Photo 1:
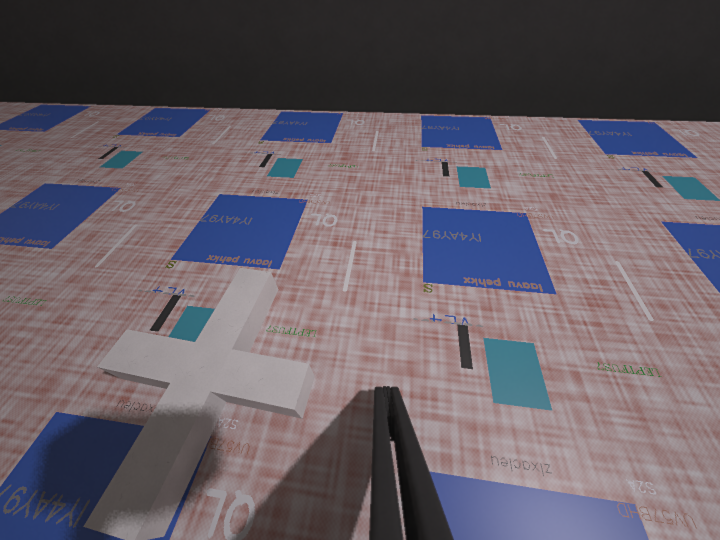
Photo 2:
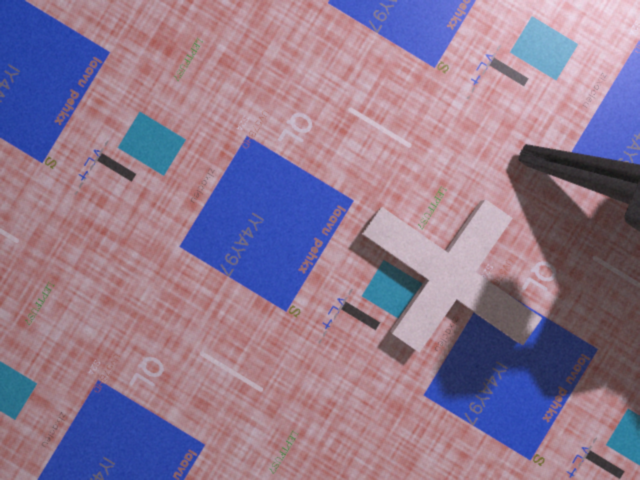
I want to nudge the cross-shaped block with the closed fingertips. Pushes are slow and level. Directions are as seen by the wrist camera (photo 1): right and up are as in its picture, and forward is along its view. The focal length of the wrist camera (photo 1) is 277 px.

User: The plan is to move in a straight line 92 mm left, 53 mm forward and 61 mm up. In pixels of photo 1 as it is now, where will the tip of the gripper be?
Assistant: [252, 280]

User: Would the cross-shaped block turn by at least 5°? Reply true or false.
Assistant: true

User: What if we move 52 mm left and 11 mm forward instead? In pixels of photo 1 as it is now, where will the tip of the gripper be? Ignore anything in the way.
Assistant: [294, 387]
